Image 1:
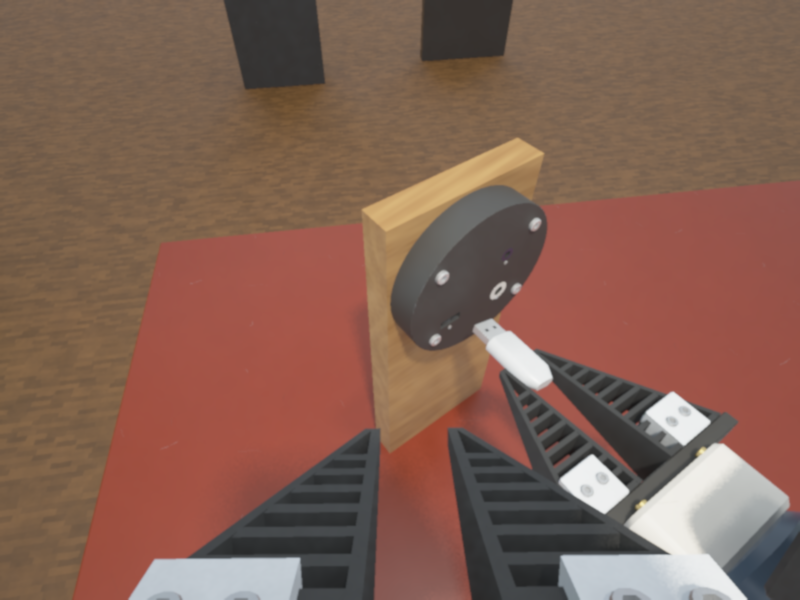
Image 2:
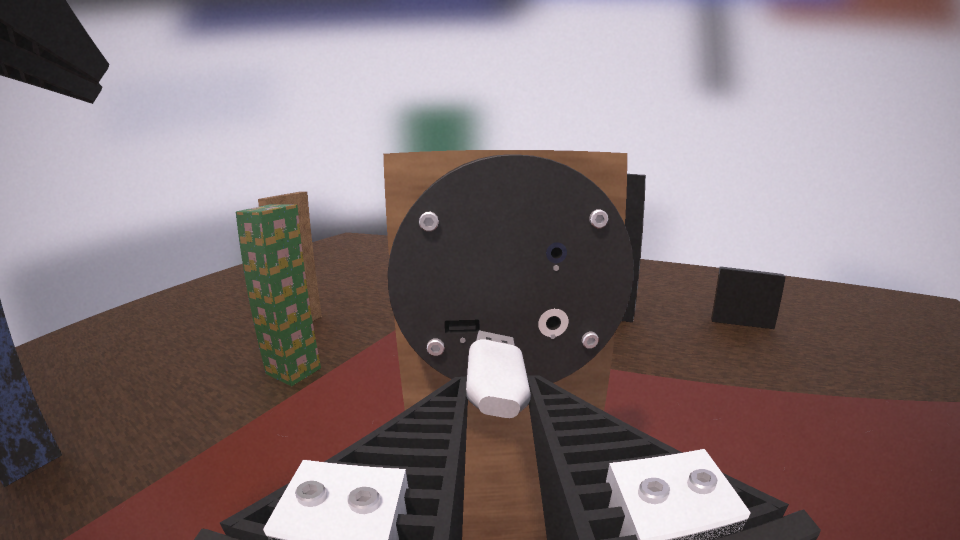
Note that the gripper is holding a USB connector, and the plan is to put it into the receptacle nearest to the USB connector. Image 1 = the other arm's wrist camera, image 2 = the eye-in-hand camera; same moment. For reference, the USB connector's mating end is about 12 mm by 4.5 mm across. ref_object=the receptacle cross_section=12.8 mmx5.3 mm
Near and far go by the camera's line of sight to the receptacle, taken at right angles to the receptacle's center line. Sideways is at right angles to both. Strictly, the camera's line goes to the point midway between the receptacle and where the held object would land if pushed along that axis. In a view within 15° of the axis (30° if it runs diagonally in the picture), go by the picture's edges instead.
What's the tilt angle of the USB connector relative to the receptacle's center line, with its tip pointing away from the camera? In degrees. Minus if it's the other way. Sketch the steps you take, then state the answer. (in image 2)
If it were straight, the USB connector would be seen about 27° from end-on
It's seen about 23° from end-on
Its rear end leans 27 - 23 = 4° towards the camera, so its tip points away from the camera
Final answer: 4
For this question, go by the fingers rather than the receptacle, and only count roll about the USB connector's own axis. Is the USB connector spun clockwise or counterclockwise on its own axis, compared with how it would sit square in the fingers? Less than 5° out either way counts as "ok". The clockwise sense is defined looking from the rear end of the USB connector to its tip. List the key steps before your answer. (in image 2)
Across its tip, its midline runs from [477, 336] to [511, 343]
Square in the fingers, that would run from [476, 339] to [512, 339]
So it's rolled about 14° clockwise
Final answer: Clockwise
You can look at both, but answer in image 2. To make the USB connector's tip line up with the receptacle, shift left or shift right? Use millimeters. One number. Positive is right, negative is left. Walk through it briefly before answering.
Tip at [494, 339], receptacle at [462, 326]
Gap along the axis ≈ 11.6 mm
Pushed straight in, it lands at [491, 325]
Its miss has a component of 29.7 px right
Scale that way ≈ 2.75 px/mm
Offset = 29.7 / 2.75 = 10.8 mm
Final answer: -10.8
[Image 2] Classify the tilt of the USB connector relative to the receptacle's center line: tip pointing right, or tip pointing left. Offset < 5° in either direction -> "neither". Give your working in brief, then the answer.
Tip at [494, 339]
30 mm back along its center line: [497, 382]
If it were straight, that would be at [503, 387]
The difference has a component of 5.6 px left
At about 3.69 px/mm, that's 5.6 / 3.69 = 1.5 mm
Its rear end leans asin(1.5 / 30) = 3° that way, so its tip points right
Final answer: neither
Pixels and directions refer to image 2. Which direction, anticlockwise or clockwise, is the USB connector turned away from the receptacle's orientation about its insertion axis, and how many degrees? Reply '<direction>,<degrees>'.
clockwise,14
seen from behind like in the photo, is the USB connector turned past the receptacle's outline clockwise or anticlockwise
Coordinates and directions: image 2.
clockwise
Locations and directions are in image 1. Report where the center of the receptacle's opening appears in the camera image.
[450, 320]
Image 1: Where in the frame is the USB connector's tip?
[482, 324]
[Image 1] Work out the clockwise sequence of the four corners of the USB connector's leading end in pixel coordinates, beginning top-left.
[474, 324], [491, 318], [489, 324], [472, 331]
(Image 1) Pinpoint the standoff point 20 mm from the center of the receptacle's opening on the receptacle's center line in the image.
[477, 346]
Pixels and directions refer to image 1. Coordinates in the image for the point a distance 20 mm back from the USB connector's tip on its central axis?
[509, 351]
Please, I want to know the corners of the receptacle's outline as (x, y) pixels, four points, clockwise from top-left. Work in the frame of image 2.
[444, 320], [479, 319], [479, 332], [445, 333]
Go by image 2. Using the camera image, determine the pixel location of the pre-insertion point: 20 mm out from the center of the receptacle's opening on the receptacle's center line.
[462, 352]
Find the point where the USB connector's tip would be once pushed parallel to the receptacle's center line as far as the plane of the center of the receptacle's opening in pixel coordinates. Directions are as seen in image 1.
[466, 310]
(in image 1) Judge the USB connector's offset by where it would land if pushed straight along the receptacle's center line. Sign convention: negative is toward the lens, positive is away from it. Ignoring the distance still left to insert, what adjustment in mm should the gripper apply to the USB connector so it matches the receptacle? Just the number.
-5.6
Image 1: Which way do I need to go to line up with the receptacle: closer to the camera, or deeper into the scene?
Closer to the camera.
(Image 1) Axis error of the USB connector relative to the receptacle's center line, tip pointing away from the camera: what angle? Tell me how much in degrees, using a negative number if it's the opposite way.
5
